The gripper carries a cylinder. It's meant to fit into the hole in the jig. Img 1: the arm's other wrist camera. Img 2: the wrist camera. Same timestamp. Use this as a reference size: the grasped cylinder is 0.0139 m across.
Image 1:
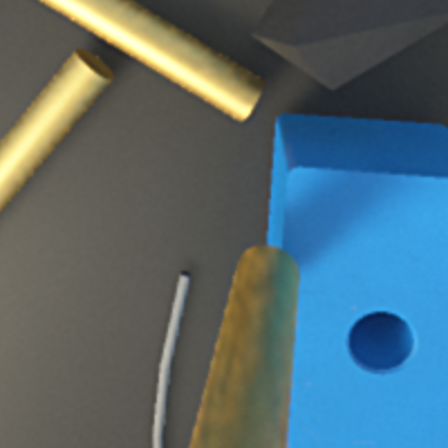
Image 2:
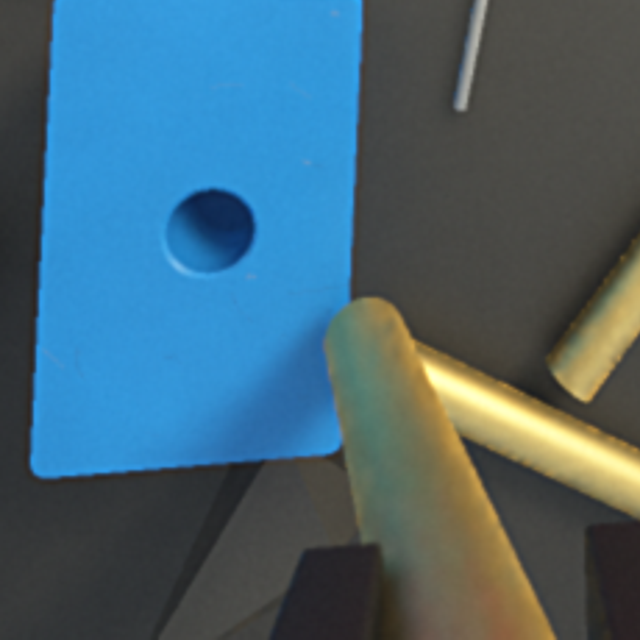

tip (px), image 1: (268, 273)
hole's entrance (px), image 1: (381, 342)
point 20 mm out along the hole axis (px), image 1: (406, 409)
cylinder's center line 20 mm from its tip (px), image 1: (257, 336)
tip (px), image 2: (364, 338)
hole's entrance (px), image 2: (209, 232)
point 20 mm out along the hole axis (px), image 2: (180, 281)
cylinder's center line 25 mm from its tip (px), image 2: (389, 411)
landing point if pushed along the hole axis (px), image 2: (364, 324)
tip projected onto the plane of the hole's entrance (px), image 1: (267, 261)

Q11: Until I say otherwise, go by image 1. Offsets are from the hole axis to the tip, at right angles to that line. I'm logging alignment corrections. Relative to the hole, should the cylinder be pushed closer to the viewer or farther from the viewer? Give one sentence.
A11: It should be pushed farther from the viewer.

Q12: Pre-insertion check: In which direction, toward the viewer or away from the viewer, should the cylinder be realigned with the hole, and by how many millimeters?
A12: Away from the viewer, 24.8 mm

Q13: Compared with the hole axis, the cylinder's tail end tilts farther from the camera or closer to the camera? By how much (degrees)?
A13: 2° farther

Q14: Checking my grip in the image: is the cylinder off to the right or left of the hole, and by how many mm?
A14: Left, 21.3 mm

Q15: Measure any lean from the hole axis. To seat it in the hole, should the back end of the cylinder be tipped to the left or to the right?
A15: right

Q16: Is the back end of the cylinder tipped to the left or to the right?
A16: left

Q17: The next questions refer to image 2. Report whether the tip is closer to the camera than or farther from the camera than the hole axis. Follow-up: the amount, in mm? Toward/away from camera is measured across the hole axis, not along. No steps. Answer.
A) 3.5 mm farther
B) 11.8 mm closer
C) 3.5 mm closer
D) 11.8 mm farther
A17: D

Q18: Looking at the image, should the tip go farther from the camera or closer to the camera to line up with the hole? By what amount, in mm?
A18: 11.8 mm closer
